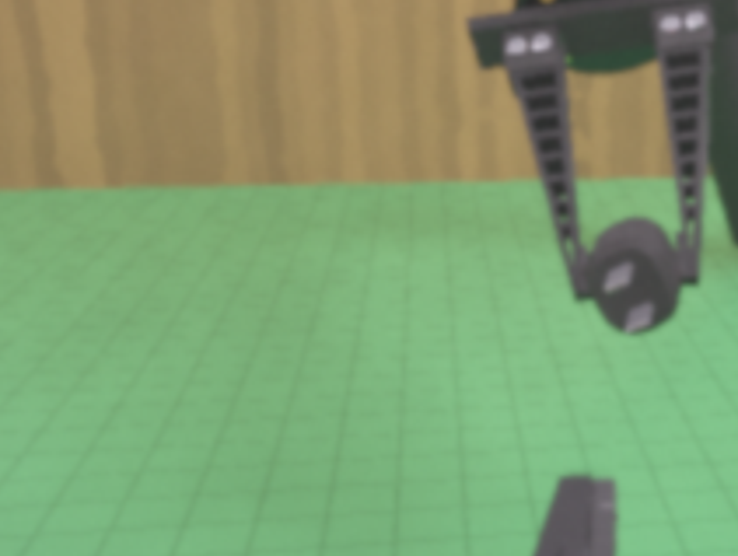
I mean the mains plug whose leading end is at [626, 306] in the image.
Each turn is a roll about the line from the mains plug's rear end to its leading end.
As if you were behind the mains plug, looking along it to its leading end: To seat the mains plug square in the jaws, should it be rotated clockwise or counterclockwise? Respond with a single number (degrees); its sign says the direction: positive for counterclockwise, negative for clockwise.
17
